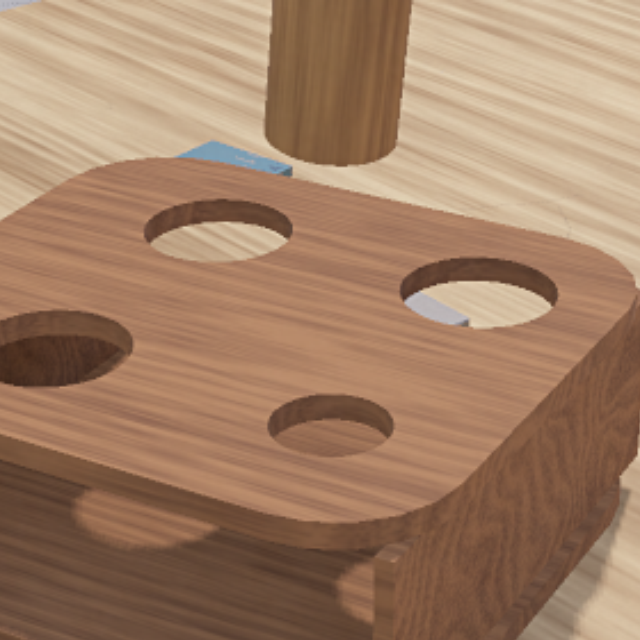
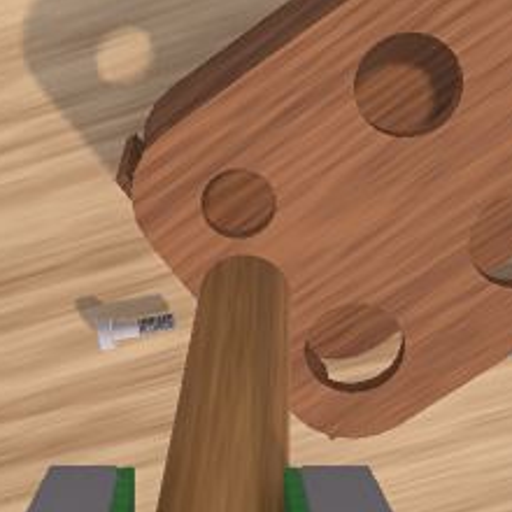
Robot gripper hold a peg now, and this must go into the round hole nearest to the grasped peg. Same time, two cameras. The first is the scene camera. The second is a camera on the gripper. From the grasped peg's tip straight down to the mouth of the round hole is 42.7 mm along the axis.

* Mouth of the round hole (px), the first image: (330, 424)
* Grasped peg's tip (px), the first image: (330, 135)
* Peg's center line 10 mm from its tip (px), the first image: (336, 62)
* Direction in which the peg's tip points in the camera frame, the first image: [-0.08, 0.80, 0.59]
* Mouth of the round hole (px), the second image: (238, 204)
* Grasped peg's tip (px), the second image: (245, 295)
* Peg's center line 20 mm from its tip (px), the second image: (238, 360)
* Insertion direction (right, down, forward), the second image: [0.00, -0.25, 0.97]
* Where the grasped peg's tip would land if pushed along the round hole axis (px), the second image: (238, 203)
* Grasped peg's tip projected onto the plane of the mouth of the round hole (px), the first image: (330, 424)
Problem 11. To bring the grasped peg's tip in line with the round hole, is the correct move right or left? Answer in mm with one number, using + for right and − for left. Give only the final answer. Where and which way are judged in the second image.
0.0
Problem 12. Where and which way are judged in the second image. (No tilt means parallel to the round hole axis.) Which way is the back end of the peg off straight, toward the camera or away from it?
Away from the camera, by 2°.
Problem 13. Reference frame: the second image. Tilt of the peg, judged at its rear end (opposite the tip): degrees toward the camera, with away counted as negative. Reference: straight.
-2°
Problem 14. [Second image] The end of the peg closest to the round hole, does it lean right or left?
It leans right.
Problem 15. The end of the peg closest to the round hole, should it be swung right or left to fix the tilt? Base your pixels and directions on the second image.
It should be swung left.
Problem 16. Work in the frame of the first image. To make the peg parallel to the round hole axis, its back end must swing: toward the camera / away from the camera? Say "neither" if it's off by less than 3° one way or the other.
Away
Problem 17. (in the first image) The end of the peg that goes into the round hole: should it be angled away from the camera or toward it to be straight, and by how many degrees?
Toward the camera, 4°
